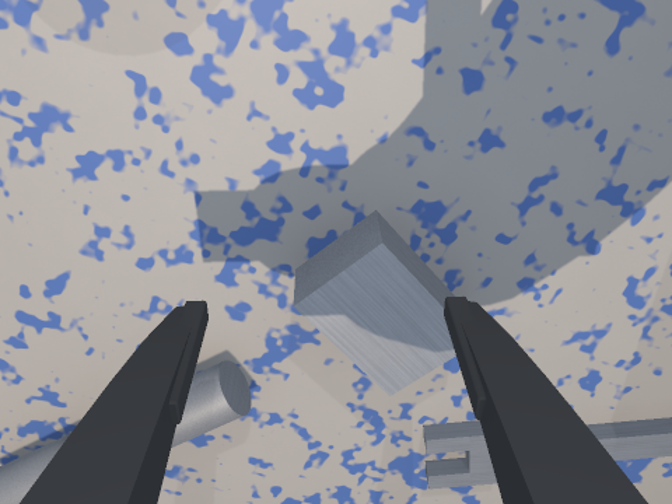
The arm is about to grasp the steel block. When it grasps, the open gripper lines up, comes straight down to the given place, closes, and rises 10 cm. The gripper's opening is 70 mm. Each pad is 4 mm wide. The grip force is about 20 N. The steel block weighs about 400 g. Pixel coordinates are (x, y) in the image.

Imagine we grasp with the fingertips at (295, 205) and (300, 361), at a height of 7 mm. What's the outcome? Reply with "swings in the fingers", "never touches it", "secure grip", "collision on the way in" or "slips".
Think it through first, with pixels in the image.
Way in: clear.
The fingers overlap it by 17 mm from their tips.
They meet a corner or a slope.
That's too steep for friction to hold.
Answer: slips
